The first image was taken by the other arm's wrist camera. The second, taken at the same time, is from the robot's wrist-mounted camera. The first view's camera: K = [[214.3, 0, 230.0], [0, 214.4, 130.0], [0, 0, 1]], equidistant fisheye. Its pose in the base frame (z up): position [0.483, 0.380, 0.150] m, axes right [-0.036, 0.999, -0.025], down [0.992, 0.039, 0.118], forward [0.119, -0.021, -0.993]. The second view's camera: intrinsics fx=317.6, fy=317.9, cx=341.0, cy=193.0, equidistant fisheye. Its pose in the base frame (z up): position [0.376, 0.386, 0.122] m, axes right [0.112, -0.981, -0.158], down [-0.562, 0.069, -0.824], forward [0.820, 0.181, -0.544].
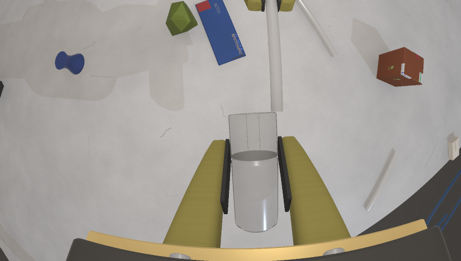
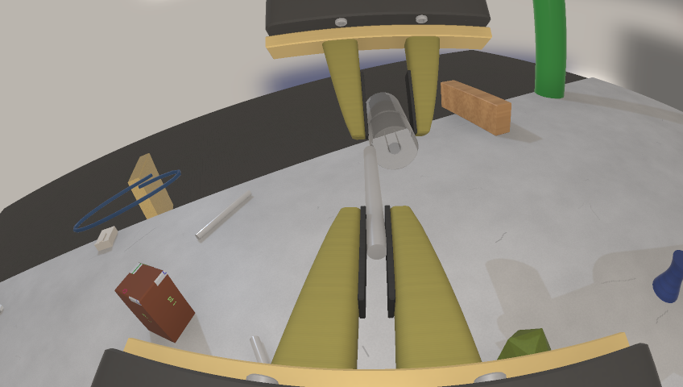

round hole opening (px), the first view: (252, 113)
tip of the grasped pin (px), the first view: (276, 111)
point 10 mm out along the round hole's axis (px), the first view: (250, 87)
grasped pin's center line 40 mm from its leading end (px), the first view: (271, 12)
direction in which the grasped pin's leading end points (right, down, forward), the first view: [0.04, 0.99, 0.16]
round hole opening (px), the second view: (394, 149)
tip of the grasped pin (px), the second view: (369, 151)
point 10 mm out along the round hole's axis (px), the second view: (398, 161)
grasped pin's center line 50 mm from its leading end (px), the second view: (376, 233)
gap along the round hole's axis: 0.3 mm
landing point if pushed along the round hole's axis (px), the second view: (369, 151)
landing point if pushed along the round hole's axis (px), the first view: (276, 112)
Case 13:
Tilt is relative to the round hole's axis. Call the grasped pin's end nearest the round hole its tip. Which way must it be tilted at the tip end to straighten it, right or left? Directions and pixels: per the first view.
right
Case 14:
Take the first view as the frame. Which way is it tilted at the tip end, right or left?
left
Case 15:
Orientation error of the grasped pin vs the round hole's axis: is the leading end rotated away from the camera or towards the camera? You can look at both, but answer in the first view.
away
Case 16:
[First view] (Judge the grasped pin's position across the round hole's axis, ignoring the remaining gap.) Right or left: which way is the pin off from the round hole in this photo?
It's off to the right.
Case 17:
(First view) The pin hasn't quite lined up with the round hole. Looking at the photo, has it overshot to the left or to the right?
It has overshot to the right.
